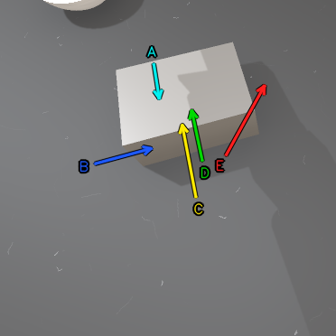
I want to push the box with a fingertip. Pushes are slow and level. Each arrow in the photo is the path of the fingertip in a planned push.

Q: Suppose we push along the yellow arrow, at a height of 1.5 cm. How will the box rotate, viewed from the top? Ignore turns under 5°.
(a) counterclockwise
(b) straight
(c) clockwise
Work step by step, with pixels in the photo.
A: The push goes from [195, 196] to [182, 125].
In the photo, it goes mostly up.
The center of mass is at [189, 102].
The push's line passes left of the center of mass.
Pushing up, left of the center of mass, turns it clockwise.
Answer: c
